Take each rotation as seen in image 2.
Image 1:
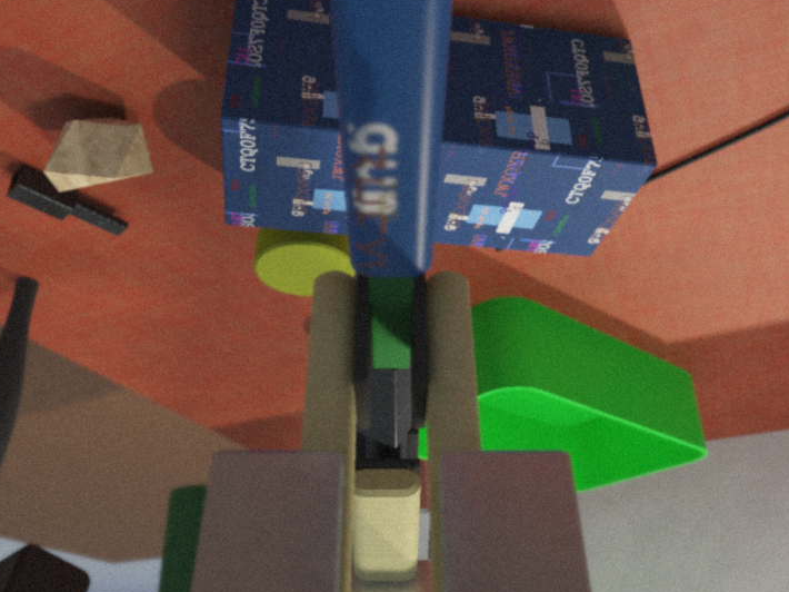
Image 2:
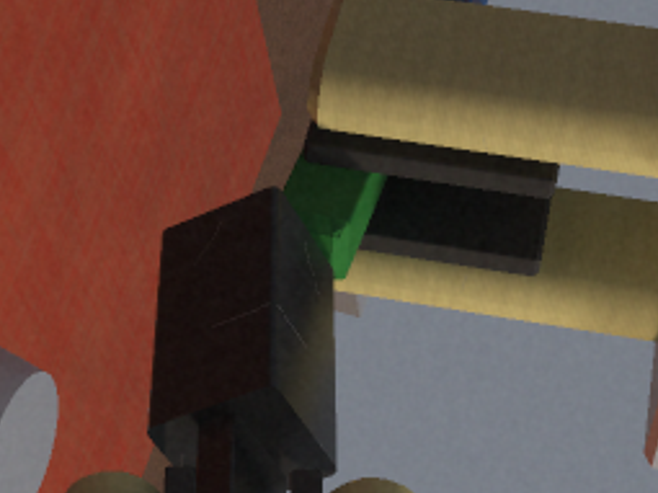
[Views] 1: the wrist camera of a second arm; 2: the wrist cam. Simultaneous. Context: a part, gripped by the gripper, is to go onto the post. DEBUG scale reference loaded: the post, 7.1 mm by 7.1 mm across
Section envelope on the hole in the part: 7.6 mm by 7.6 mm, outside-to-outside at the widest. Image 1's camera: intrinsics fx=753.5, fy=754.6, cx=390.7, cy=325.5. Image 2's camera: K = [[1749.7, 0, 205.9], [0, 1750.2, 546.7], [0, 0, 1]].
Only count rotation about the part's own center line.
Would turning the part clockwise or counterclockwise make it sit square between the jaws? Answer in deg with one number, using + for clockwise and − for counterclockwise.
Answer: 29

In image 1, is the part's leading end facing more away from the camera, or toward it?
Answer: Toward

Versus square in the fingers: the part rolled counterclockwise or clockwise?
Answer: Counterclockwise
